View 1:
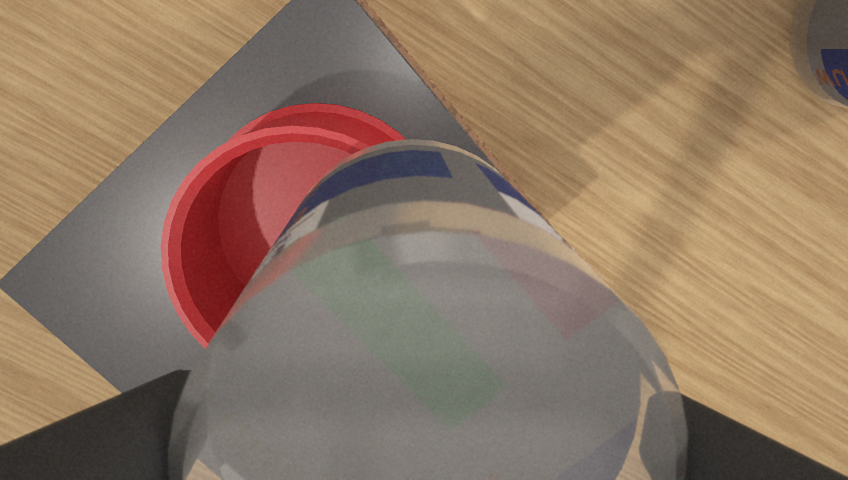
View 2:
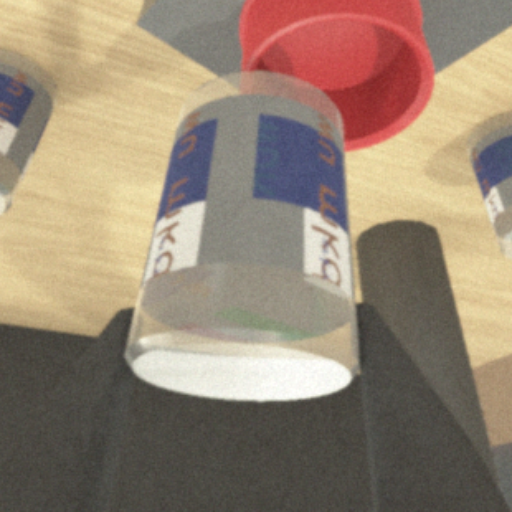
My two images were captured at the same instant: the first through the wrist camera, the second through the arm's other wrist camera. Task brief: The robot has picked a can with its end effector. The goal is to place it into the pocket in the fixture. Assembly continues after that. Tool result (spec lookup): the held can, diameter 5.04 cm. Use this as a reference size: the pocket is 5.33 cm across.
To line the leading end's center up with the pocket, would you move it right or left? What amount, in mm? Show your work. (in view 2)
Leading end at (261, 125), pocket at (336, 93)
Gap along the axis ≈ 7.9 mm
Pushed straight in, it lands at (261, 107)
Its miss has a component of 74.6 px left
Scale that way ≈ 3.14 px/mm
Offset = 74.6 / 3.14 = 23.8 mm
Answer: right, 23.8 mm

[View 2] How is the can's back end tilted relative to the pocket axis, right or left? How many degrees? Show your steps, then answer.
Leading end at (261, 125)
50 mm back along its center line: (249, 282)
If it were straight, that would be at (255, 280)
The difference has a component of 6.6 px left
At about 4.11 px/mm, that's 6.6 / 4.11 = 1.6 mm
Its back end leans asin(1.6 / 50) = 2° that way, so its leading end points right
Answer: left, 2°

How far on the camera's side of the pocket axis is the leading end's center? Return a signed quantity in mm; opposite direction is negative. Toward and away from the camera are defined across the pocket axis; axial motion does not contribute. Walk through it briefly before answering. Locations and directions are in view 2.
View 2: leading end at (261, 125), pocket at (336, 93)
View 1: leading end at (412, 262), pocket at (302, 266)
Let g be the gap along the axis, d the offset away from view 2's camera, and s the offset to the right in view 2
s ≈ -23.8 mm
In view 2 it looks 7.3 mm out along the axis: 0.71 g + 0.7 d + 0.08 s = 7.3
In view 1 it looks -10.6 mm out along the axis: 0.37 g - 0.84 d + 0.4 s = -10.6
Solving: g = 8.2 mm, d = 4.9 mm
Answer: -4.9

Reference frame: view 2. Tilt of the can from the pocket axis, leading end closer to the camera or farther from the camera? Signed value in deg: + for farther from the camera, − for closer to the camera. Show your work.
If it were straight, the can would be seen about 48° from end-on
It's seen about 50° from end-on
Its back end leans 50 - 48 = 2° farther from the camera, so its leading end points closer to the camera
Answer: -2
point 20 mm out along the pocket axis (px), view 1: (283, 302)
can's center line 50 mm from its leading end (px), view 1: (424, 385)
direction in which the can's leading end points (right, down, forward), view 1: [-0.06, -0.28, 0.96]
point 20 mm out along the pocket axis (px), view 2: (341, 142)
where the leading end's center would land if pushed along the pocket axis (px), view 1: (413, 250)
